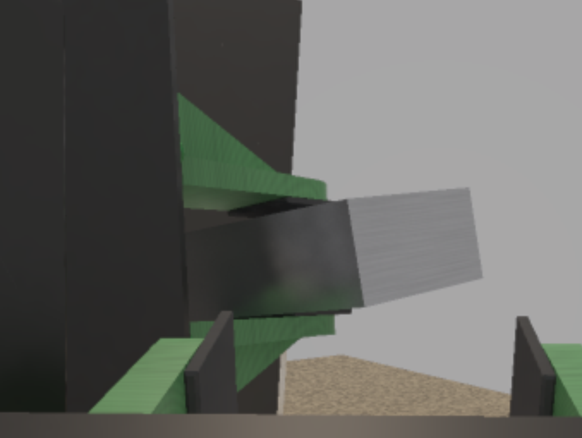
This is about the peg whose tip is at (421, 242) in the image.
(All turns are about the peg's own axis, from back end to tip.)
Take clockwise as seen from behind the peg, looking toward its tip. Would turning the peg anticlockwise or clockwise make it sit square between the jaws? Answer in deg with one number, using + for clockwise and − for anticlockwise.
-8
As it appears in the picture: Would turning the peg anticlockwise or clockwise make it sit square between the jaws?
clockwise
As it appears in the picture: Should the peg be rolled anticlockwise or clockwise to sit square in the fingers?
clockwise
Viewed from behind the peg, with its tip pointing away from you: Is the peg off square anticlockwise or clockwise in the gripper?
clockwise
